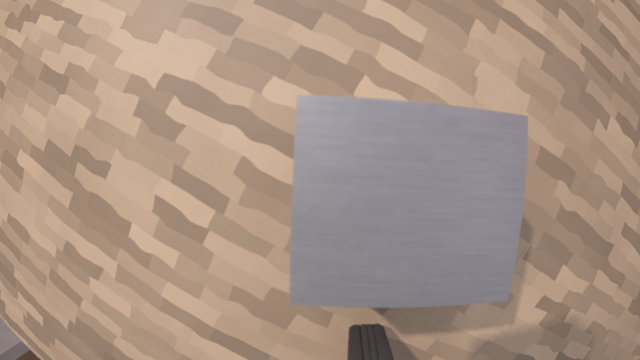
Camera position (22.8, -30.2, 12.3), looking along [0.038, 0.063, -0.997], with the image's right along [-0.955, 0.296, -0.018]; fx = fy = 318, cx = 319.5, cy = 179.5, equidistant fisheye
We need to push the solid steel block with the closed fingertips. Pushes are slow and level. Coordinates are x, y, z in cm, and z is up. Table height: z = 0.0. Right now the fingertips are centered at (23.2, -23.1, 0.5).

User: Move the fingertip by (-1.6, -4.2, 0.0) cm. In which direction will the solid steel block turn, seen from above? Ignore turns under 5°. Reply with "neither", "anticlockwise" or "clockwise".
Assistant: neither
